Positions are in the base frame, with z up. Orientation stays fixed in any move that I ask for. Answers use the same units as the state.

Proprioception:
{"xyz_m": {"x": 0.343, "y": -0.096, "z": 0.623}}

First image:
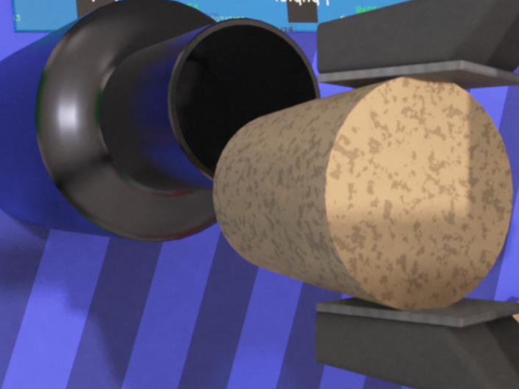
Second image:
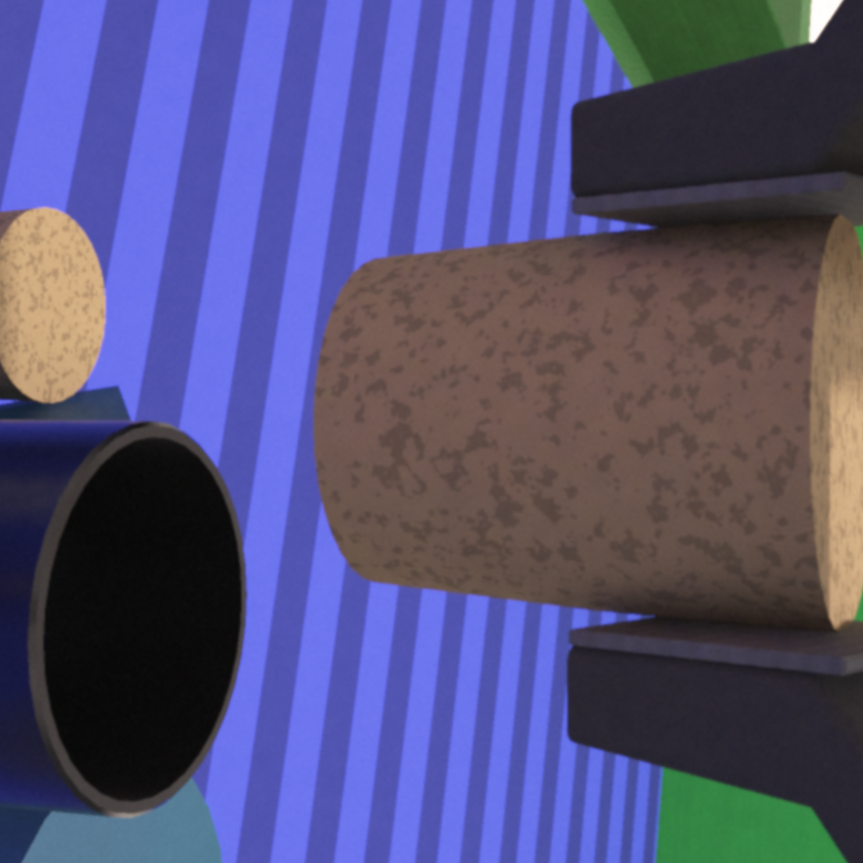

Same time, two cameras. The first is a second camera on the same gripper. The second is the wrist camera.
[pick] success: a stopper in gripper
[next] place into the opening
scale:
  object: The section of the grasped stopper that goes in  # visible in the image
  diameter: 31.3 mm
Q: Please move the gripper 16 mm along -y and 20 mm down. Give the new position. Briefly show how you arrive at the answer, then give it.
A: Now at {"x": 0.343, "y": -0.096, "z": 0.623}
Move by {"x": 0.000, "y": -0.016, "z": -0.020}
x: 0.343 + 0.000 = 0.343
y: -0.096 - 0.016 = -0.112
z: 0.623 - 0.020 = 0.603
Answer: {"x": 0.343, "y": -0.112, "z": 0.603}

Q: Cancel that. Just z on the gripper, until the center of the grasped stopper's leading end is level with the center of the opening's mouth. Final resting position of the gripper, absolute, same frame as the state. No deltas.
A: {"x": 0.343, "y": -0.096, "z": 0.602}
